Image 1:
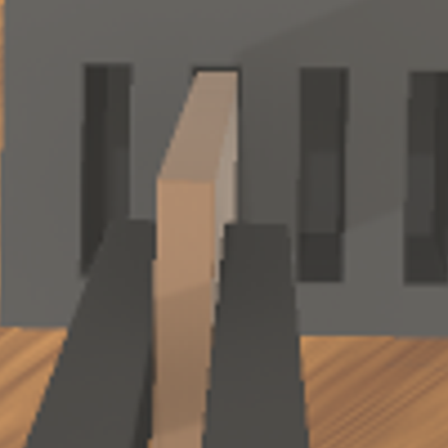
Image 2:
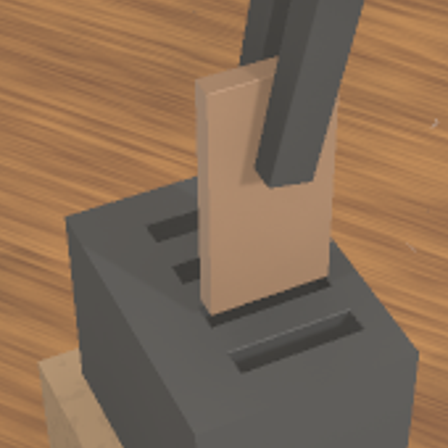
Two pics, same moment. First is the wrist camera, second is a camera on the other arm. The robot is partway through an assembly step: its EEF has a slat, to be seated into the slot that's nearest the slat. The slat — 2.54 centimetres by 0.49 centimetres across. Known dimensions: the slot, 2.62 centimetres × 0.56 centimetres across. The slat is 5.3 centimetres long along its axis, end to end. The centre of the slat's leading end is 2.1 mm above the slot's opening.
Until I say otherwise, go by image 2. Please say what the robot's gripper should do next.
It's lined up and straight, so slide it straight in.
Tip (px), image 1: (215, 176)
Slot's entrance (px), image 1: (214, 173)
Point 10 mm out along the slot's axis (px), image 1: (209, 194)
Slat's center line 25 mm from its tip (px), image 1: (203, 236)
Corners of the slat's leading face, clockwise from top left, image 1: (197, 71), (238, 72), (234, 281), (193, 280)
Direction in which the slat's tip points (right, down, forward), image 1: [0.01, -0.02, 1.00]
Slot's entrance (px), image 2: (266, 296)
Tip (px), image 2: (264, 287)
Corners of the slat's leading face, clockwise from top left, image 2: (200, 300), (316, 260), (328, 276), (211, 316)
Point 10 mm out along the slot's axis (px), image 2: (266, 259)
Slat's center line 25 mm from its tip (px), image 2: (266, 191)
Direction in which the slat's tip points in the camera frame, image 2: [-0.02, 0.70, 0.72]
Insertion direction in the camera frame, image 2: [-0.02, 0.69, 0.72]
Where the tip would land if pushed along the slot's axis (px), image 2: (264, 295)
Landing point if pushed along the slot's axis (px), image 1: (216, 172)
